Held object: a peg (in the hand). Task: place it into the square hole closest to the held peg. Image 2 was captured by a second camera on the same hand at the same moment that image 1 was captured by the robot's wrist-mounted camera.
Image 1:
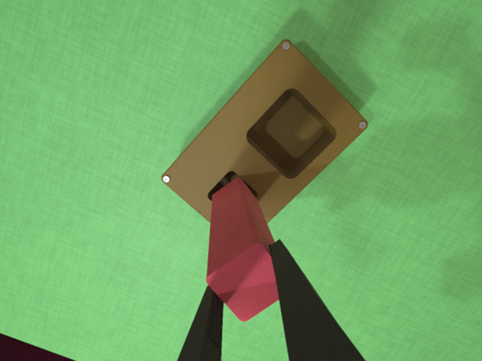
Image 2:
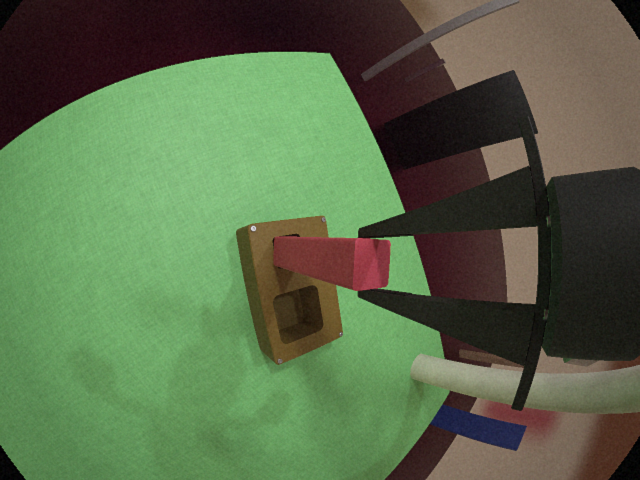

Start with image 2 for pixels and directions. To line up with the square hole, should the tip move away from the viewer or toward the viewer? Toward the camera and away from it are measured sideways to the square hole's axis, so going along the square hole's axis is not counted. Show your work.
Image 2: tip at (287,251), square hole at (288,250)
Image 1: tip at (235,199), square hole at (232,195)
Let g be the gap along the axis, d the offset away from image 2's camera, and s the offset downward in image 2
s ≈ 0.5 mm
In image 2 it looks -1.6 mm out along the axis: 0.47 g + 0.88 d = -1.6
In image 1 it looks 3.1 mm out along the axis: 0.3 g - 0.6 d - 0.74 s = 3.1
Solving: g = 3.8 mm, d = -3.9 mm
Answer: away
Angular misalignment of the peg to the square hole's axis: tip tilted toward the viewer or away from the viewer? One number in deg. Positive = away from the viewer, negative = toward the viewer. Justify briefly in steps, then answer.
If it were straight, the peg would be seen about 27° from end-on
It's seen about 24° from end-on
Its rear end leans 27 - 24 = 3° toward the viewer, so its tip points away from the viewer
Answer: 3
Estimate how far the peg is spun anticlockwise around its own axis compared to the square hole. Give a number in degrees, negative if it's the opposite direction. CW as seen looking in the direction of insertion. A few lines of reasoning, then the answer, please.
Across its tip, its midline runs from (286,265) to (287,236)
Matched to the square hole, that would run from (289,265) to (285,237)
So it's rolled about 11° clockwise
Answer: -11
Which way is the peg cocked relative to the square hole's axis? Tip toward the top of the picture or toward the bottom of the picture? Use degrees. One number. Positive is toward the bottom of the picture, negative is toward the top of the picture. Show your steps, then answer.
Tip at (287,251)
50 mm back along its center line: (309,254)
If it were straight, that would be at (312,250)
The difference has a component of 4.5 px toward the bottom of the picture
At about 1.09 px/mm, that's 4.5 / 1.09 = 4.1 mm
Its rear end leans asin(4.1 / 50) = 5° that way, so its tip points toward the top of the picture
Answer: -5
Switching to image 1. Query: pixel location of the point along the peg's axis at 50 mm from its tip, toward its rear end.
(238,219)
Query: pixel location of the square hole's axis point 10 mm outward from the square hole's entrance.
(231,198)
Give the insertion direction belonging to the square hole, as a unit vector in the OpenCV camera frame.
[0.03, -0.24, 0.97]
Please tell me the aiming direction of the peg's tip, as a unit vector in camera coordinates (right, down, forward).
[-0.07, -0.24, 0.97]
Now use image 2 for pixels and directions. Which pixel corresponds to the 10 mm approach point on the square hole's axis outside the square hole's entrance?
(292,250)
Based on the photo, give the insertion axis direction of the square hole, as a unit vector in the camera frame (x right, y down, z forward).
[-0.57, 0.07, 0.82]
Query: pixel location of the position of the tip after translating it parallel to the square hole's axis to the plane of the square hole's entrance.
(285,251)
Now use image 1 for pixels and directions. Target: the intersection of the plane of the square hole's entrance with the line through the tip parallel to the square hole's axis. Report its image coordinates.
(235,198)
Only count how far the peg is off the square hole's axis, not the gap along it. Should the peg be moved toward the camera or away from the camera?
toward the camera
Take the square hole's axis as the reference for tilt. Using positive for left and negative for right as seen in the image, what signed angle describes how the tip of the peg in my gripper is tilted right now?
6°
